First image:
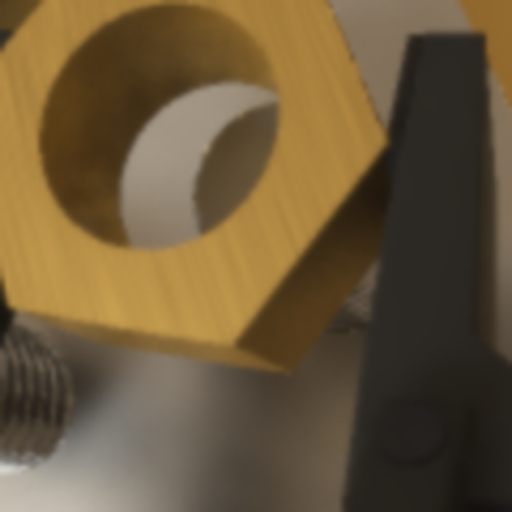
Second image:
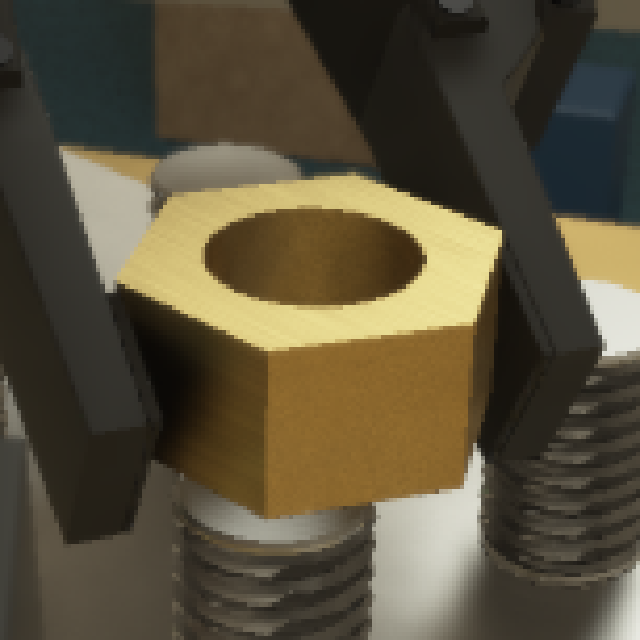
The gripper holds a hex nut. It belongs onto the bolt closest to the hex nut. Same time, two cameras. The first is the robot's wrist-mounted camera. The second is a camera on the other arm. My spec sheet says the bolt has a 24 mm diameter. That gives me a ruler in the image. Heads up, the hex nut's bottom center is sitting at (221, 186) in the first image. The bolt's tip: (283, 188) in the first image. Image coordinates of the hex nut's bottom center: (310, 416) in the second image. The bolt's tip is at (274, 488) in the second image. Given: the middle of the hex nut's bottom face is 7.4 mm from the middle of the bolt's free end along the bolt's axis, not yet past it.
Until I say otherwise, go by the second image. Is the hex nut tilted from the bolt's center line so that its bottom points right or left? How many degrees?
0.2° right
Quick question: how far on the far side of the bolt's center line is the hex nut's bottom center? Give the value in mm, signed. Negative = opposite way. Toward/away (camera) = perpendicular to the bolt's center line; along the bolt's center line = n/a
+4
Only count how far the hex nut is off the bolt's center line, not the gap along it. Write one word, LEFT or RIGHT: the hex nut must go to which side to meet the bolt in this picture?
LEFT
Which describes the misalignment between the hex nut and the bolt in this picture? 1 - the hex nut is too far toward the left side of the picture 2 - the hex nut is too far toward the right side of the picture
2
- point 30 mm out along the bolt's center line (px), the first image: (197, 92)
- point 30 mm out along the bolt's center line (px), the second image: (278, 250)
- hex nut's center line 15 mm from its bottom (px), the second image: (313, 299)
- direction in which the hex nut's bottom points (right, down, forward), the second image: [-0.02, 0.87, 0.50]
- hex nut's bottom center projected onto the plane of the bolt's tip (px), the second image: (308, 471)
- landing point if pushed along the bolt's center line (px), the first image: (241, 204)
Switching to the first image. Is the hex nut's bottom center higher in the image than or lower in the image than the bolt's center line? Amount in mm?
2 mm lower
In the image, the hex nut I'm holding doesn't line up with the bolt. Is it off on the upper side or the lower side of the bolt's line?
lower
